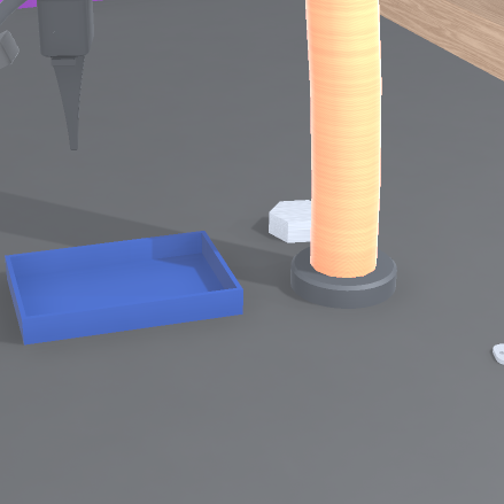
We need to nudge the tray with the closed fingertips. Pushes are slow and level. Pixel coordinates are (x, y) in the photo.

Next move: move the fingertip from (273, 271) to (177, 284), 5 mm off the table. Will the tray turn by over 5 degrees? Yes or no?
No

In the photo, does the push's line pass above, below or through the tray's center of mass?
Through it

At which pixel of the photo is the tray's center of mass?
(120, 289)

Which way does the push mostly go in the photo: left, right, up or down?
left
